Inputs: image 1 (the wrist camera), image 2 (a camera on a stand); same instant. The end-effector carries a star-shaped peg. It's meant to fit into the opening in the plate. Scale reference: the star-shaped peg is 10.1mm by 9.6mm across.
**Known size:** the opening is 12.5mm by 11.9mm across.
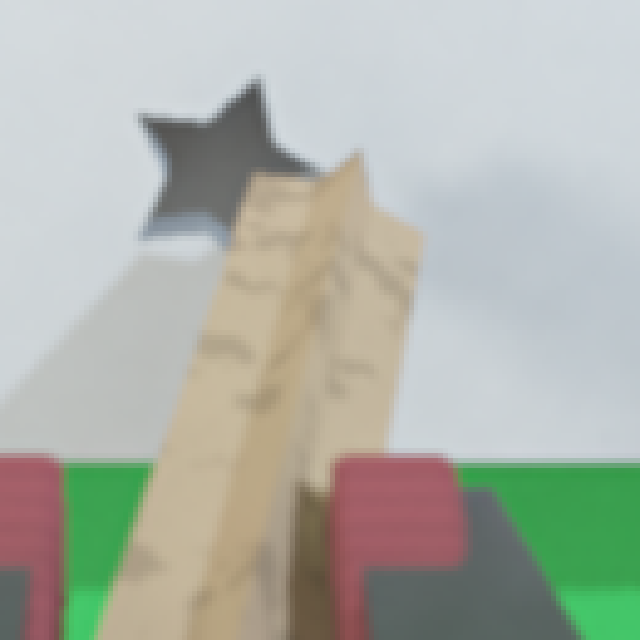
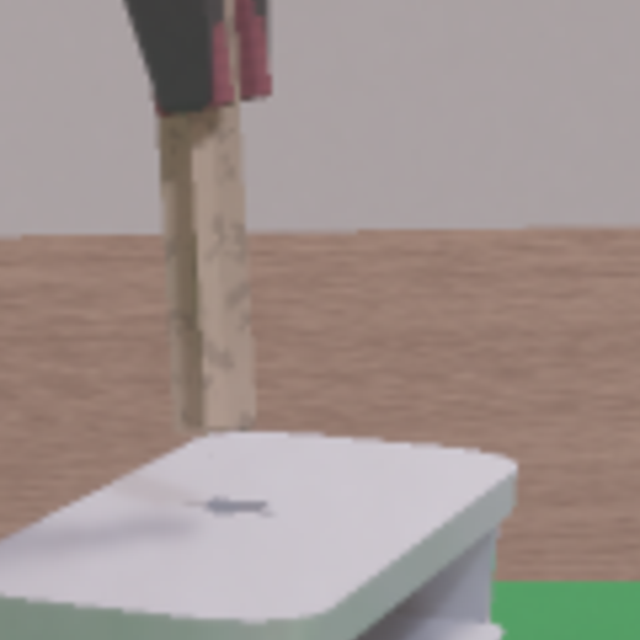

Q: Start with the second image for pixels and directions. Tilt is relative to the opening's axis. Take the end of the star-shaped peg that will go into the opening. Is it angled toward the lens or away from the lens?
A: Toward the lens
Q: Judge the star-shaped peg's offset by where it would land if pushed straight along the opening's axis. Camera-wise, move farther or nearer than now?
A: Farther
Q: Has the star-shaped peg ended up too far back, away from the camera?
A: No
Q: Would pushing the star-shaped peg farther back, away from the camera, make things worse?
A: No
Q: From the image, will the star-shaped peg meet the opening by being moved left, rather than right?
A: No
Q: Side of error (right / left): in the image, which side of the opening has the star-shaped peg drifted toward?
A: Left
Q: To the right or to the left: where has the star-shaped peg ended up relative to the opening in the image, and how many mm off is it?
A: To the left, 2.1 mm
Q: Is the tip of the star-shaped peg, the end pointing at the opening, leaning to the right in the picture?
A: Yes
